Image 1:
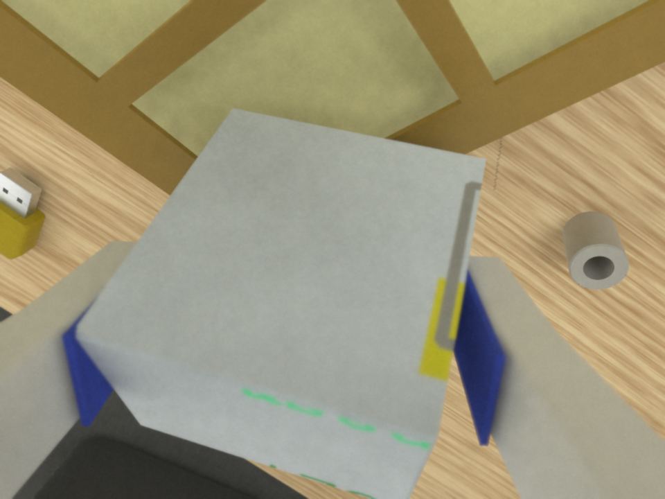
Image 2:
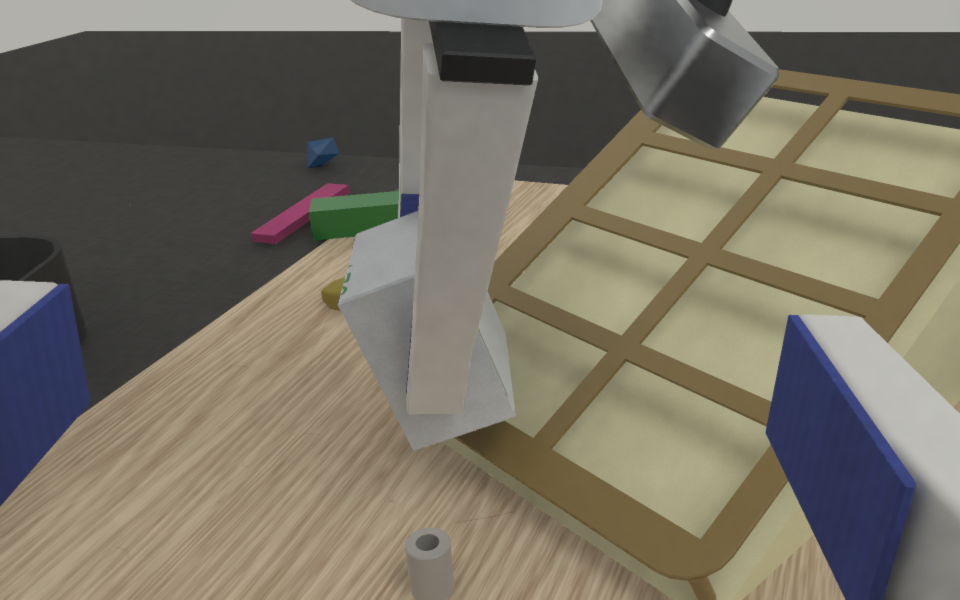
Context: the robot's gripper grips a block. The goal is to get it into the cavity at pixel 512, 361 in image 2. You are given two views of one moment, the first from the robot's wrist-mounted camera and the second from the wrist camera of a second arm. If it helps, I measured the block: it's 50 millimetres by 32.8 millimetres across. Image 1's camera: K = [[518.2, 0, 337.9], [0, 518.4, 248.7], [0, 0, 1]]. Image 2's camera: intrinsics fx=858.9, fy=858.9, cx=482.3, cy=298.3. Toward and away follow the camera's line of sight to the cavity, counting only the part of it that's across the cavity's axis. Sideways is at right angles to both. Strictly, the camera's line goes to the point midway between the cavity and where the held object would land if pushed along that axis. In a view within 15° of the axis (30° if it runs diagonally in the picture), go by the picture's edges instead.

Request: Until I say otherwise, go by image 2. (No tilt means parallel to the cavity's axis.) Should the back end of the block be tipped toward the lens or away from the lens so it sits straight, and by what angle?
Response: Toward the lens, 15°

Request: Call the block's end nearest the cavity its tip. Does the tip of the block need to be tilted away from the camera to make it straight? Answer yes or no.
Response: yes

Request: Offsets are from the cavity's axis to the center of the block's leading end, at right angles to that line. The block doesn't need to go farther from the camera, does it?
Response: Yes, it does.

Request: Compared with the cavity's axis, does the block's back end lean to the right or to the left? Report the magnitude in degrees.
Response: 7 degrees right

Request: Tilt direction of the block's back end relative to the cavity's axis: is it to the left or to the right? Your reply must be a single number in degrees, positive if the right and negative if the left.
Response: 7

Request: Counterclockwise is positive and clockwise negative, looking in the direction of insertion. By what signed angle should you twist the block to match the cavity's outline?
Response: +36°

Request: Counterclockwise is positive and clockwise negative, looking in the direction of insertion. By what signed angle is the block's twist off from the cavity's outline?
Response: -36°

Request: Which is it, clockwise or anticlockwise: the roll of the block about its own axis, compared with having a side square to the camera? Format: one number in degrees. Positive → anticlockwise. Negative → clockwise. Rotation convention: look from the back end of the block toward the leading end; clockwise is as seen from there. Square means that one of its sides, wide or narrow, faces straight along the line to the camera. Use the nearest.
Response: -13
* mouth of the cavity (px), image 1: (293, 104)
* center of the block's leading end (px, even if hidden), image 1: (351, 192)
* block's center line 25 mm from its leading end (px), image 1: (315, 282)
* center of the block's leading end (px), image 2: (463, 389)
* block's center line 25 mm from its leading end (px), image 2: (434, 327)
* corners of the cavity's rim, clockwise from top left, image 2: (494, 298), (608, 350), (533, 437), (424, 372)
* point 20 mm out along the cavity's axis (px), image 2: (490, 324)
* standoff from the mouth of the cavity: 8.7 mm
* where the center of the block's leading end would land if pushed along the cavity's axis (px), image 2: (474, 405)
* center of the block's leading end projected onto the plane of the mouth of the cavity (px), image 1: (351, 163)

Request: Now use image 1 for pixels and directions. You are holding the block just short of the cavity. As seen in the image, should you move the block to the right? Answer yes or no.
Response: No

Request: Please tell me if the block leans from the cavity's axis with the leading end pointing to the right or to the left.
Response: right
